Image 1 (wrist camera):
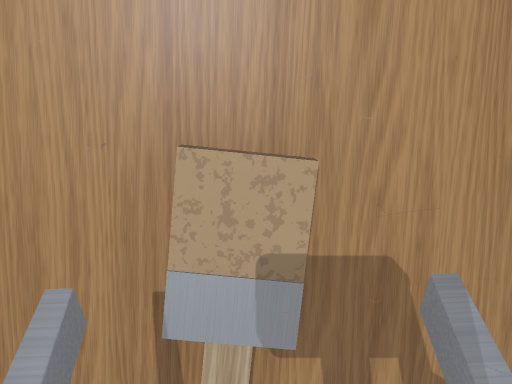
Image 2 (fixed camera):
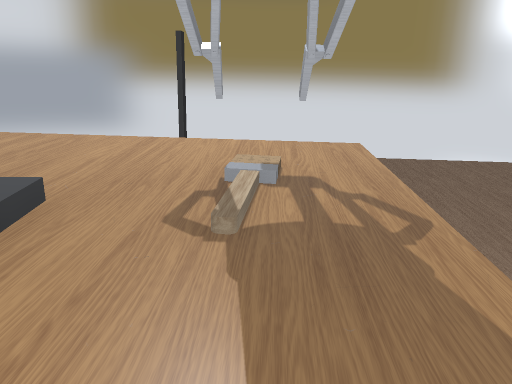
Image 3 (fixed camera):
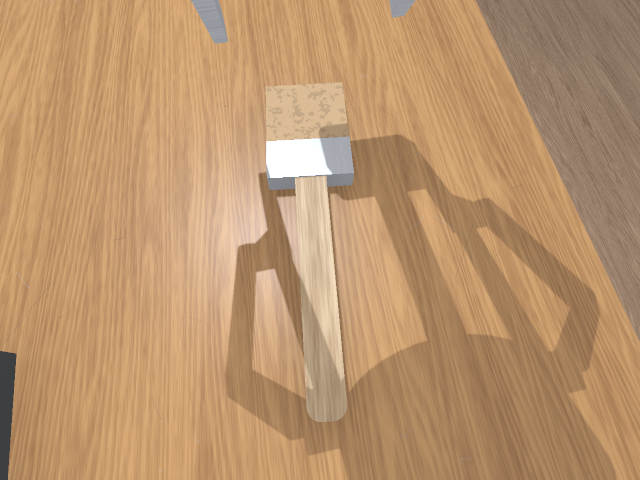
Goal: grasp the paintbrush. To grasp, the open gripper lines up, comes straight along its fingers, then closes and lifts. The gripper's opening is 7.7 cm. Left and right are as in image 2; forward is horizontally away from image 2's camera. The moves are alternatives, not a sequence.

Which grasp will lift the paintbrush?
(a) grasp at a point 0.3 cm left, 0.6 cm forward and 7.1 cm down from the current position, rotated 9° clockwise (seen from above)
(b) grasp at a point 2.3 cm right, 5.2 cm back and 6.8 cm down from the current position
(a)

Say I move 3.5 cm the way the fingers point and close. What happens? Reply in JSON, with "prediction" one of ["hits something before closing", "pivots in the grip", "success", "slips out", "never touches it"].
{"prediction": "never touches it"}

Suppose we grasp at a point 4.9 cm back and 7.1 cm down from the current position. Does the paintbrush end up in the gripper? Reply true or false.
true
